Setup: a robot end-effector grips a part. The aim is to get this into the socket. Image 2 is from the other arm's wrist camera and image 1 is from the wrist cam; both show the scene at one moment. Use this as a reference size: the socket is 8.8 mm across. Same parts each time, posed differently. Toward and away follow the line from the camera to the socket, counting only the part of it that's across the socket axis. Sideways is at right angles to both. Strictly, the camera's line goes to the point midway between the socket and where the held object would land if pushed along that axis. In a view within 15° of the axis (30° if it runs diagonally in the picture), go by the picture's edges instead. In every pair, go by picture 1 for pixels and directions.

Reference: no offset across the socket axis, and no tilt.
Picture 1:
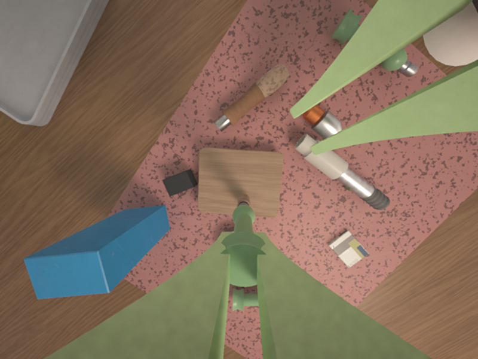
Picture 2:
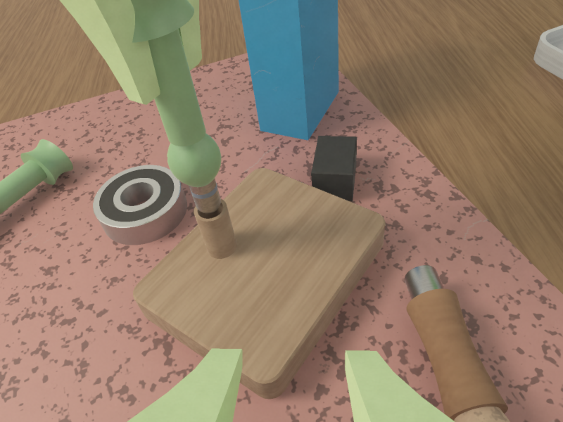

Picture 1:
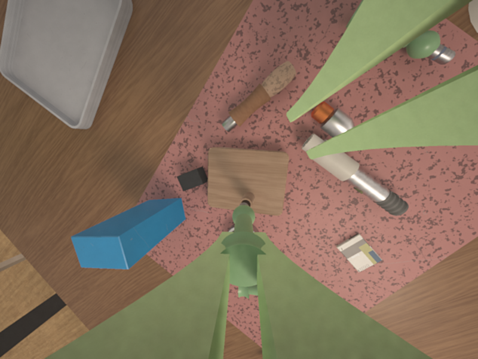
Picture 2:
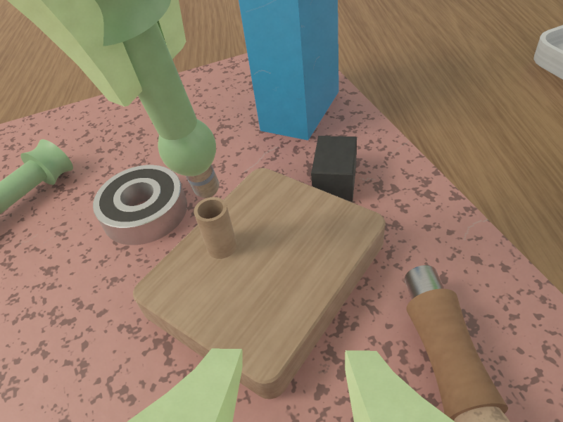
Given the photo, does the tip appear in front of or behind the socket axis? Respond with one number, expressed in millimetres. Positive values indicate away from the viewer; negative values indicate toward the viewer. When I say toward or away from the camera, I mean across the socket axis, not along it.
-1.5
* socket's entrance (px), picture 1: [245, 204]
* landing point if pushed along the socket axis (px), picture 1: [245, 202]
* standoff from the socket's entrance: 10.0 mm
